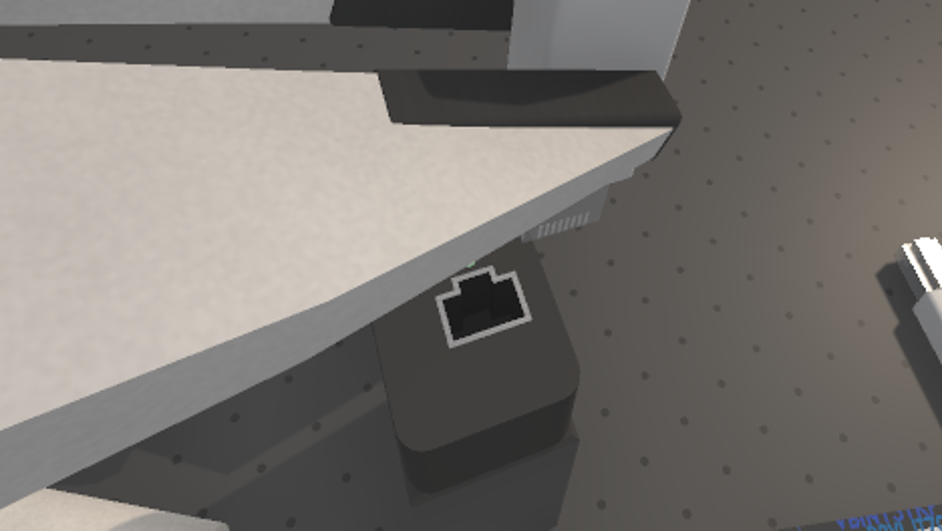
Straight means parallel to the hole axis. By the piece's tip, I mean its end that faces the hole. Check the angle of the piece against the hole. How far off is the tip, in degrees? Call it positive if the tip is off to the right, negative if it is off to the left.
-2.7°

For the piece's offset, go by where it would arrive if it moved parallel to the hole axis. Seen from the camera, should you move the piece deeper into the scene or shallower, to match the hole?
Shallower

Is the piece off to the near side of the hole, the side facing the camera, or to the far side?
far

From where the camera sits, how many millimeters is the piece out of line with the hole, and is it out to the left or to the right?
9.9 mm, to the right
